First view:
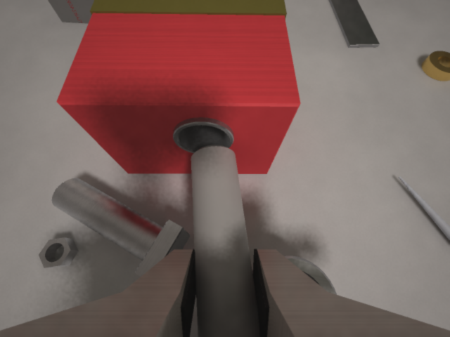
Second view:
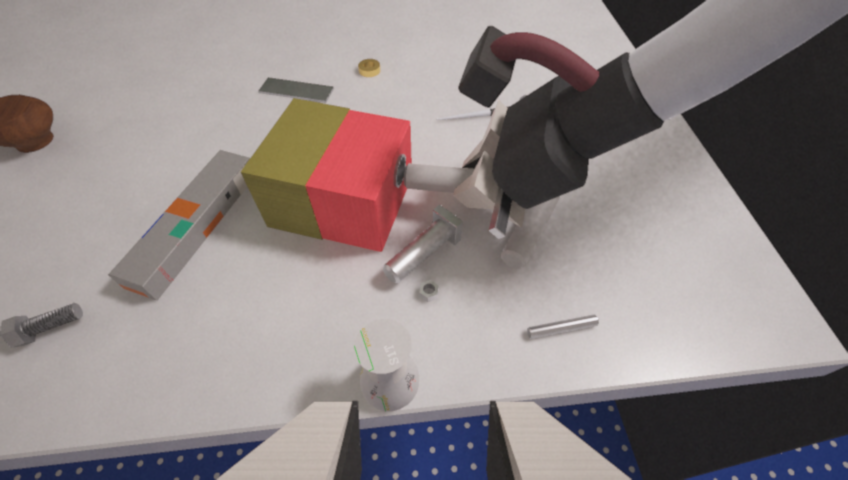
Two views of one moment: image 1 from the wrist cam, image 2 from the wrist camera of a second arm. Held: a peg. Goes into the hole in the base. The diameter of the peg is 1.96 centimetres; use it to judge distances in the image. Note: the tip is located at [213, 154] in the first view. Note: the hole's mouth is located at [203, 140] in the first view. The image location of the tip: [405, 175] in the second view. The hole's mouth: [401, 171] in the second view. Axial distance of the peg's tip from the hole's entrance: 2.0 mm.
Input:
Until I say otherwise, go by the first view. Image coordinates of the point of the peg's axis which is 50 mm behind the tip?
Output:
[224, 279]
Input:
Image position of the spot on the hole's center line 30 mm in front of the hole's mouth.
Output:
[200, 212]
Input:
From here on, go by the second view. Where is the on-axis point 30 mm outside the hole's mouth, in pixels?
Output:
[440, 178]
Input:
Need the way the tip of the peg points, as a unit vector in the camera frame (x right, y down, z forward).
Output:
[-0.99, -0.11, 0.13]
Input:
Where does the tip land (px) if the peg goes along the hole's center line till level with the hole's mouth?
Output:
[403, 175]
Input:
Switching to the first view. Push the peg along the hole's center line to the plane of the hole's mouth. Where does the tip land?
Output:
[213, 150]
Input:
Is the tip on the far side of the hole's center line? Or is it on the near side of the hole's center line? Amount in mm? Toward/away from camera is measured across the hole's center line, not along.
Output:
far side, 8.0 mm
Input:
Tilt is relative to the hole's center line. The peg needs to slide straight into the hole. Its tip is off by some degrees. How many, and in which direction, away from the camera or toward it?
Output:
3.0 degrees, away from the camera.
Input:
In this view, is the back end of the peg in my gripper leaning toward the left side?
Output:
No
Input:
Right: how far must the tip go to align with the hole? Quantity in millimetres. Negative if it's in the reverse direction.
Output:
-4.2
